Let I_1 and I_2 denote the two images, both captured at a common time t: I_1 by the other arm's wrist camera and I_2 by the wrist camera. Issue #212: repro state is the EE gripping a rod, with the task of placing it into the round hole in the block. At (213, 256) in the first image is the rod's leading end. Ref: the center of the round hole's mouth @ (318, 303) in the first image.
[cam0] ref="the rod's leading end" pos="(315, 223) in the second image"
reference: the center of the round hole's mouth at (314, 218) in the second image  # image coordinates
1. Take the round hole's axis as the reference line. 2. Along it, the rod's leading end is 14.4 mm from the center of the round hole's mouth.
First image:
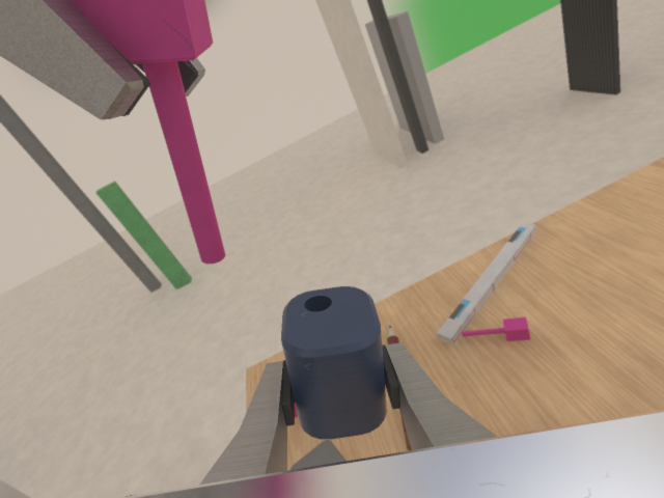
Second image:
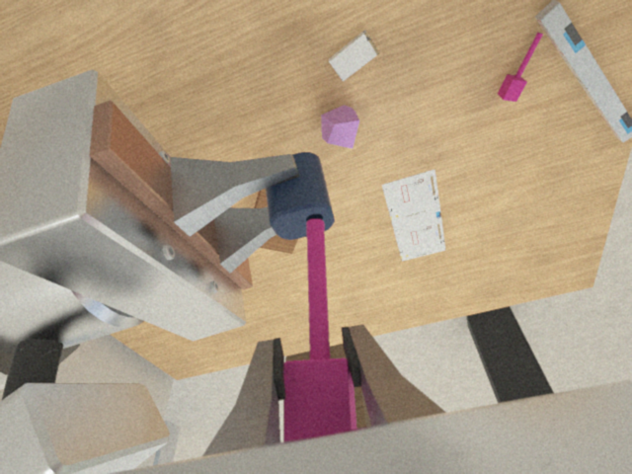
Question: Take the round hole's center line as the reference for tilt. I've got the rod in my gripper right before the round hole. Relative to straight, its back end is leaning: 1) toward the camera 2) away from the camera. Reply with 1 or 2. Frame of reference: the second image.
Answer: 2
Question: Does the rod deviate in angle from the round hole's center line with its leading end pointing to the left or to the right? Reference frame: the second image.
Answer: right
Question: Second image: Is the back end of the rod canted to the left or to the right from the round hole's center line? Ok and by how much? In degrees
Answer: left, 8 degrees
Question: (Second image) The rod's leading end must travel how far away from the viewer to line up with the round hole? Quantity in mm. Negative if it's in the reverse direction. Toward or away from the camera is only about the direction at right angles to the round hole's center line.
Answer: 21
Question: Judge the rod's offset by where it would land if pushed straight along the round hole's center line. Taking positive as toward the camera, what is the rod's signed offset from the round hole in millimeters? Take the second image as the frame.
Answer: +21 mm
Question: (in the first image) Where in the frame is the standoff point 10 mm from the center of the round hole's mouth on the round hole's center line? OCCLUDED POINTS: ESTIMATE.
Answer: (311, 265)
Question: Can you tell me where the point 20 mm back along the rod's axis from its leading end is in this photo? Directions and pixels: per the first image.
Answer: (189, 168)
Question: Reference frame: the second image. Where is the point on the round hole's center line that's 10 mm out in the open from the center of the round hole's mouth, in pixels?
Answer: (319, 242)
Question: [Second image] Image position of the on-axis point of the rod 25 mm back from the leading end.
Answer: (318, 307)
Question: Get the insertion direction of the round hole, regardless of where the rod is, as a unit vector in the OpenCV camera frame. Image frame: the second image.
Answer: [-0.17, -0.86, 0.49]
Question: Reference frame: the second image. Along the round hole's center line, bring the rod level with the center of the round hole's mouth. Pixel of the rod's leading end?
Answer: (307, 184)
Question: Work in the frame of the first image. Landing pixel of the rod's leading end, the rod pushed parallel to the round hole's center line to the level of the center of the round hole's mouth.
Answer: (229, 311)
